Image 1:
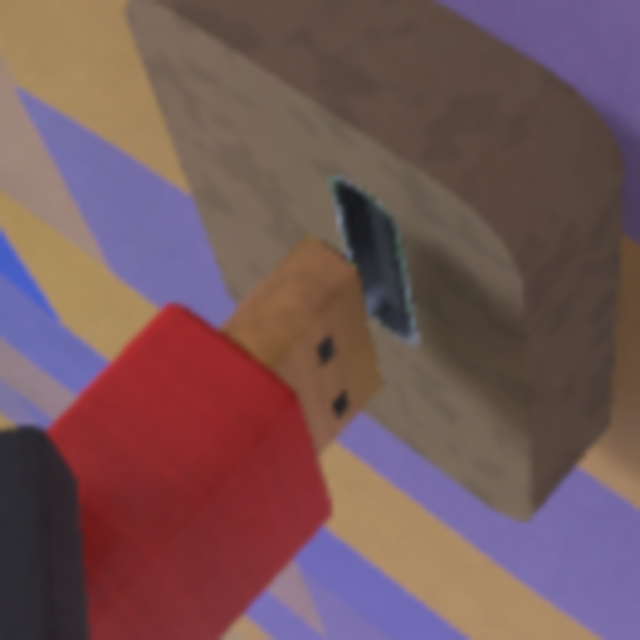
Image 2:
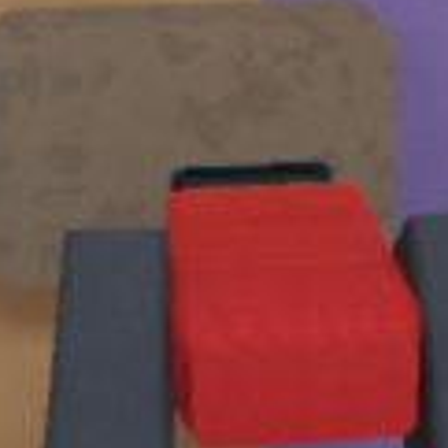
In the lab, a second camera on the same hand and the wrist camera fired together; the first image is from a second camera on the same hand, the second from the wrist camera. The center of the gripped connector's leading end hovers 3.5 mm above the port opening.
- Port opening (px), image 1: (376, 264)
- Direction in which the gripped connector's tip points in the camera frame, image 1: [0.67, -0.72, 0.16]
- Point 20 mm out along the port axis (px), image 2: (270, 260)
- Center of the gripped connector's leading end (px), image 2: (257, 203)
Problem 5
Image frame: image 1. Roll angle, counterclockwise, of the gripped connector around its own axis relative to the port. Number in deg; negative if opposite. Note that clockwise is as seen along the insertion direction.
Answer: 0.0
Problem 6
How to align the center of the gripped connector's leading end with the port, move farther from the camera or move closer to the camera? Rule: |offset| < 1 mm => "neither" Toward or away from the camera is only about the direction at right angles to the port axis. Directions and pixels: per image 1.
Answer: neither
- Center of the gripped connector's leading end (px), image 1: (347, 313)
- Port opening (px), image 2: (251, 184)
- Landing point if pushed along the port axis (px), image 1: (387, 270)
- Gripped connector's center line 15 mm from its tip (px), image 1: (171, 505)
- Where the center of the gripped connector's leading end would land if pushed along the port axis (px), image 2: (254, 191)
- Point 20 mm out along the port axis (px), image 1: (142, 518)
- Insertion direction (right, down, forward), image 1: [0.67, -0.72, 0.16]
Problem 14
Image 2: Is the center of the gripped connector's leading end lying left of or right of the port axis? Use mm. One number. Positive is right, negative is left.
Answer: 0
